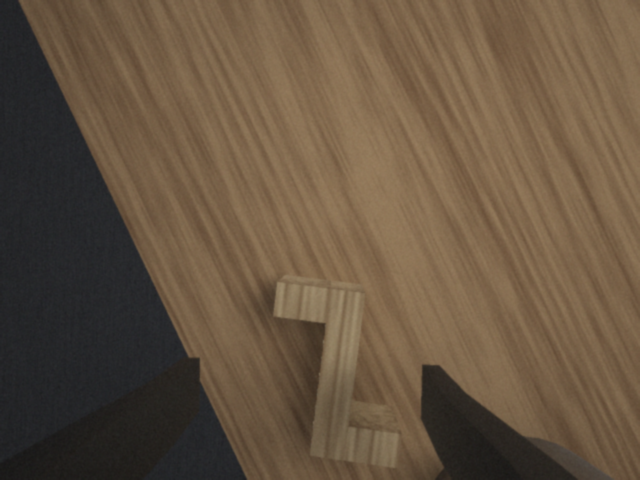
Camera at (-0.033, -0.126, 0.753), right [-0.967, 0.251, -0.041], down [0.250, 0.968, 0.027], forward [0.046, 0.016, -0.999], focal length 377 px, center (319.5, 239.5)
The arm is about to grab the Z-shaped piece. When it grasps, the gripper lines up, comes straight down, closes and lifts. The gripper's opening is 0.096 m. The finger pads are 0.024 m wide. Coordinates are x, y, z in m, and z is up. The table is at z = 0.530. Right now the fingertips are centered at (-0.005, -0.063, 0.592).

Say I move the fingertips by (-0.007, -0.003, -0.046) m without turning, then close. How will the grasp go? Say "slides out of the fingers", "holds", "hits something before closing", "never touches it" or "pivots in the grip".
holds

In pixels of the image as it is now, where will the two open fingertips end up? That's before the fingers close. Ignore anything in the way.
(240, 342) and (413, 347)

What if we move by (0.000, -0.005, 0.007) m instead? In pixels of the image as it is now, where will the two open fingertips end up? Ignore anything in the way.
(190, 380) and (422, 388)

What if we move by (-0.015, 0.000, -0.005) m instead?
(235, 372) and (451, 379)

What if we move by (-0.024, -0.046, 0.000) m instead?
(224, 269) and (449, 273)
